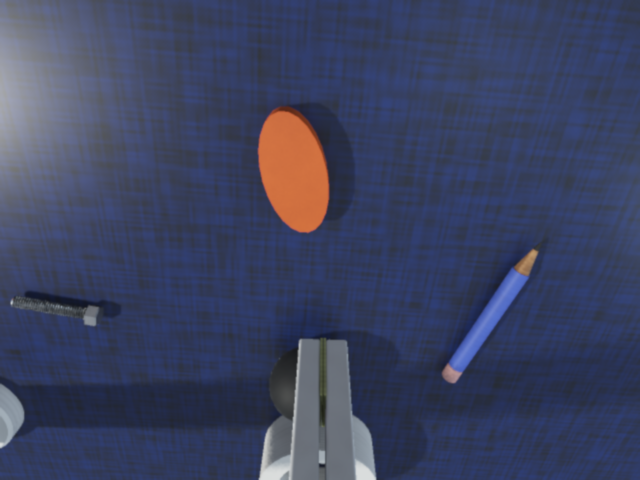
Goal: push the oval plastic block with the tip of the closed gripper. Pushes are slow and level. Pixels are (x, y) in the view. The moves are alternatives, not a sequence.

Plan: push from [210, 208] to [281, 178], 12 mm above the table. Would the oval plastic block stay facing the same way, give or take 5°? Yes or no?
Yes

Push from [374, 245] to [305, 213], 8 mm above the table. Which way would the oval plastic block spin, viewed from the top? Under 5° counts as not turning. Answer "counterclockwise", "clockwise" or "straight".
clockwise

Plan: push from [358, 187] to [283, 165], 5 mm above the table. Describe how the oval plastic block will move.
It slides along with almost no turn.

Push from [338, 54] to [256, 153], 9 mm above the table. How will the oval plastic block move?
It slides, and turns counterclockwise by about 40° (seen from above).

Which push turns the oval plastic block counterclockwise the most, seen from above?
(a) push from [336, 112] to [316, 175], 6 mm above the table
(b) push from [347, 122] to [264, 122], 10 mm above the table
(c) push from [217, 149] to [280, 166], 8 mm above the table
(b)

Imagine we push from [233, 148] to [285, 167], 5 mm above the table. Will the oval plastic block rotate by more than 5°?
No.
